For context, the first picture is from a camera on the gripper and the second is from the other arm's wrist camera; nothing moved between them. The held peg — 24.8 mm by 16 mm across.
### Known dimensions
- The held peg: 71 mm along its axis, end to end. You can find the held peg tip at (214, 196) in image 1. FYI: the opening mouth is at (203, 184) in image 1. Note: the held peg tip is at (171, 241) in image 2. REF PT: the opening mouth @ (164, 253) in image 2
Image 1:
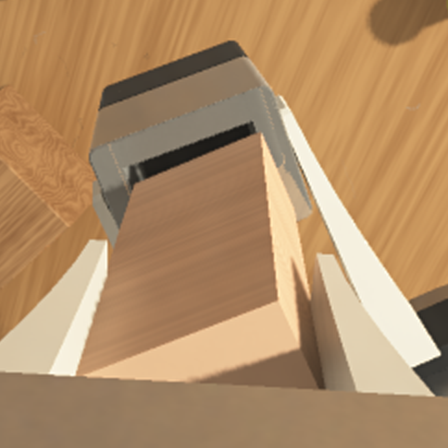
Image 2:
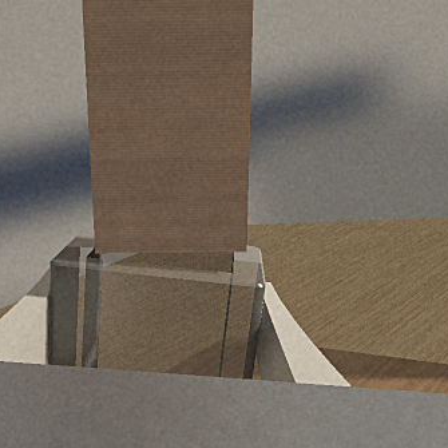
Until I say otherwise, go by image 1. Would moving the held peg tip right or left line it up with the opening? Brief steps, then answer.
Leading end at (214, 196), opening at (203, 184)
Gap along the axis ≈ 2.8 mm
Pushed straight in, it lands at (213, 192)
Its miss has a component of 8.5 px right
Scale that way ≈ 5.4 px/mm
Offset = 8.5 / 5.4 = 1.6 mm
Answer: Left
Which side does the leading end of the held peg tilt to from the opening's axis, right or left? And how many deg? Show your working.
Leading end at (214, 196)
50 mm back along its center line: (207, 318)
If it were straight, that would be at (243, 307)
The difference has a component of 37.4 px left
At about 7.58 px/mm, that's 37.4 / 7.58 = 4.9 mm
Its tail end leans asin(4.9 / 50) = 6° that way, so its leading end points right
Answer: Right, 6°
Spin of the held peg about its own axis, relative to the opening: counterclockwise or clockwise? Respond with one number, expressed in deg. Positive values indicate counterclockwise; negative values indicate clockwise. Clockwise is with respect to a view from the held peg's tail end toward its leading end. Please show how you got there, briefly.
Across its leading end, its midline runs from (153, 222) to (277, 171)
Matched to the opening, that would run from (151, 217) to (279, 175)
So it's rolled about 4° counterclockwise
Answer: 4
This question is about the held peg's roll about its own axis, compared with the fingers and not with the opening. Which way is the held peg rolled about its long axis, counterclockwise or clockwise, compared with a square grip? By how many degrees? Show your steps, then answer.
Across its leading end, its midline runs from (153, 222) to (277, 171)
Square in the fingers, that would run from (146, 192) to (282, 201)
So it's rolled about 27° counterclockwise
Answer: Counterclockwise, 27°
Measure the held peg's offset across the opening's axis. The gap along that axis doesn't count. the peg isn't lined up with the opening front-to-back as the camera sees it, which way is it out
back, away from the camera
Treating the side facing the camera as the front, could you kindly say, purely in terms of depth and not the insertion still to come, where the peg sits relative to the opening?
Behind it
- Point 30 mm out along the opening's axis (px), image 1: (215, 238)
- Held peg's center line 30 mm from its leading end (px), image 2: (169, 57)
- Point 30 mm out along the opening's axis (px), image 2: (179, 76)
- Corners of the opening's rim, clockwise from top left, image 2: (104, 236), (233, 250), (233, 273), (86, 257)
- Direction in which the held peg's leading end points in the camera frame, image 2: [0.01, 0.94, 0.33]
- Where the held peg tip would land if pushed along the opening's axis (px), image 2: (170, 257)
